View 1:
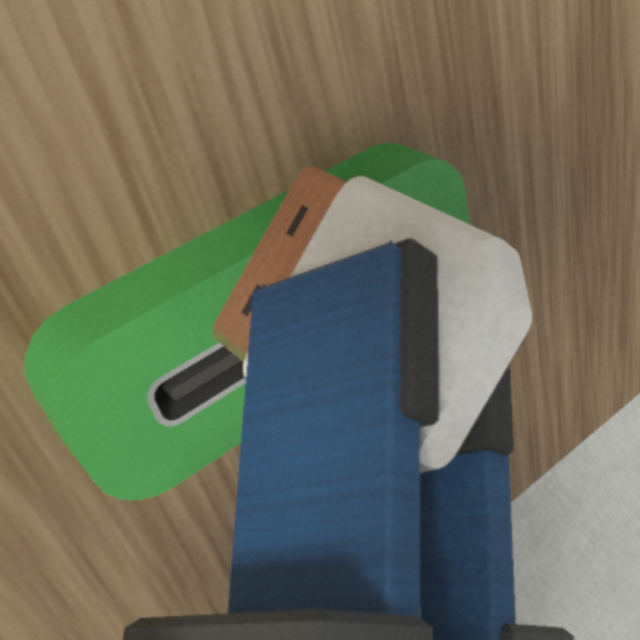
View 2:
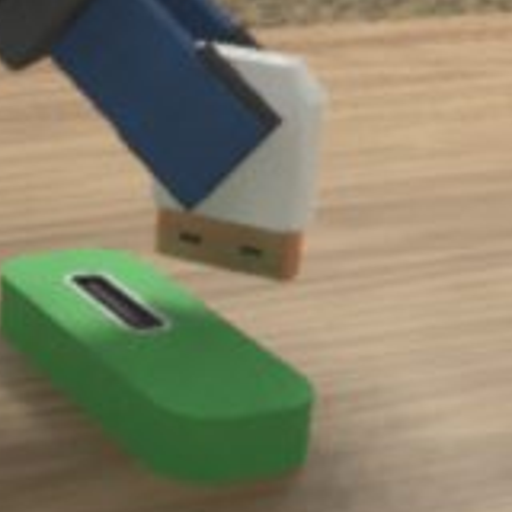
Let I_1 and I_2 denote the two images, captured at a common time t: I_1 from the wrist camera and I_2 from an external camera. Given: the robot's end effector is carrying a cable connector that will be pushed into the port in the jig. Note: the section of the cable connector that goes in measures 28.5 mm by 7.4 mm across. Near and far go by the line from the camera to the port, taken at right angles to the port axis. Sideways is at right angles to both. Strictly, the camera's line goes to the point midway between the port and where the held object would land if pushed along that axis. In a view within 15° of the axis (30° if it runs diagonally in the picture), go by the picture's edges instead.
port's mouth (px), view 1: (236,360)
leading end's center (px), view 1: (273,258)
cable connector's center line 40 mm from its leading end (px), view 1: (466,379)
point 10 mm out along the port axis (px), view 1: (269,387)
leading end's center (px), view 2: (225,262)
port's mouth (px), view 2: (116,301)
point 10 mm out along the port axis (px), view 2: (120,253)
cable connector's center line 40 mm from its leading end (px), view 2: (243,62)
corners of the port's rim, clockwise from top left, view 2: (65,277), (99,272), (170,326), (134,331)
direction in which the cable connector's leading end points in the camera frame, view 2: [-0.03, 0.91, 0.42]
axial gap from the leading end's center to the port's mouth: 8.7 mm
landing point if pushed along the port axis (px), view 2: (220,304)
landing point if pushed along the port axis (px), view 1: (242,239)

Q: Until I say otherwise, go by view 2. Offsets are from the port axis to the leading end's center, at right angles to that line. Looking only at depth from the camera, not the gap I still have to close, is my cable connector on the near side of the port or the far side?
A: It's on the far side.

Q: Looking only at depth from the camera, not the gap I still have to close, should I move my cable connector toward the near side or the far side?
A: Toward the near side.

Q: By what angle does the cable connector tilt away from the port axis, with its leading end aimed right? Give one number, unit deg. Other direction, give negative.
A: 1

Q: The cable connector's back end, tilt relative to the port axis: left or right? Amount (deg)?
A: left, 1°

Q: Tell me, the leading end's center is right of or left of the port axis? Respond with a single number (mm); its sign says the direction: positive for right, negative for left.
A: 20.3

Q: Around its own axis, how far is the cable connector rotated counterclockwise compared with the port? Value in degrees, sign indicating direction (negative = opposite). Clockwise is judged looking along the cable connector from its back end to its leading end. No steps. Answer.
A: 38

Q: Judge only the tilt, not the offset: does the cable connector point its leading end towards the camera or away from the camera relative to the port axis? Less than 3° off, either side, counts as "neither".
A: neither

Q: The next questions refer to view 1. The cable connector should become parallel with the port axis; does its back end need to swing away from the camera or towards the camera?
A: towards
